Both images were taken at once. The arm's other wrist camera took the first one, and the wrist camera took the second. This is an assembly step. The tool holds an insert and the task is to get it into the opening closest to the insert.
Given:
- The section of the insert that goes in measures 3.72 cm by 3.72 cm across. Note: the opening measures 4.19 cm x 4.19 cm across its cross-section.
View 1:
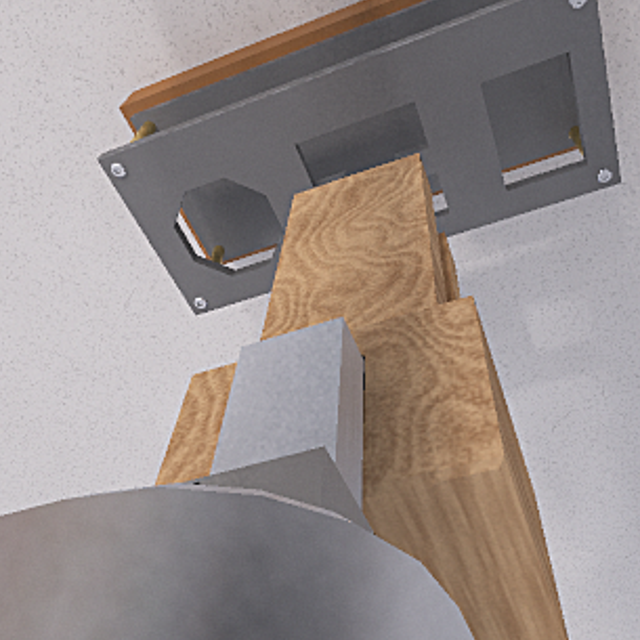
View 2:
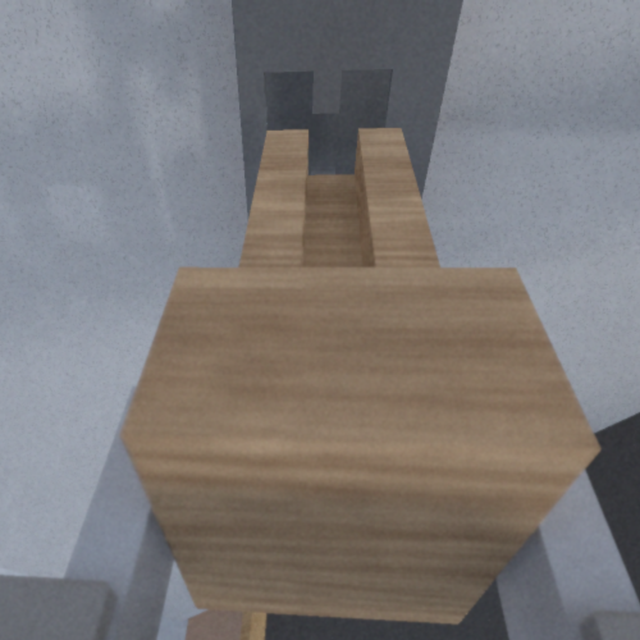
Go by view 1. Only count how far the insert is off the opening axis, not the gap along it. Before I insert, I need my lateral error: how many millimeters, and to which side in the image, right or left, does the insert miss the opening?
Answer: 0.6 mm, right
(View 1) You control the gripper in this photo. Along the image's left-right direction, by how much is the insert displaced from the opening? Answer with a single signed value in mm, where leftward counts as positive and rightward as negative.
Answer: -0.6 mm
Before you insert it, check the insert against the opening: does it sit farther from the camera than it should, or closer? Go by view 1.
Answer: Closer
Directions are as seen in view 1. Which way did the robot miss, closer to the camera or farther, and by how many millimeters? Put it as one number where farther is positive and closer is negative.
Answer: -2.1 mm
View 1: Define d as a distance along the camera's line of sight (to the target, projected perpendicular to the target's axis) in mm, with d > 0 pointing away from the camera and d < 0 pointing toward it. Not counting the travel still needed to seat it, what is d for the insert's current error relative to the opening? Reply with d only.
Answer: -2.1
